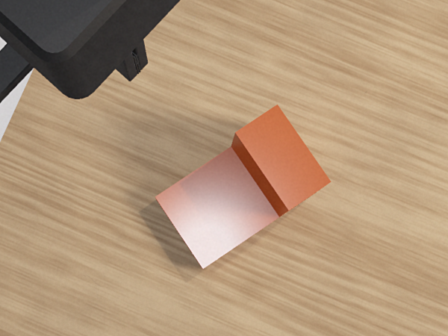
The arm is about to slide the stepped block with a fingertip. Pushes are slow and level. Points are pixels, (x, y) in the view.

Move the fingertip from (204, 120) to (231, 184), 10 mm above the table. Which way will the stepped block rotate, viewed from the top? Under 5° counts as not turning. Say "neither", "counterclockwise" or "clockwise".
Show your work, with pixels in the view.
In the view, it goes mostly down.
The center of mass is at (256, 180).
The push's line passes left of the center of mass.
Pushing down, left of the center of mass, turns it counterclockwise.
Answer: counterclockwise
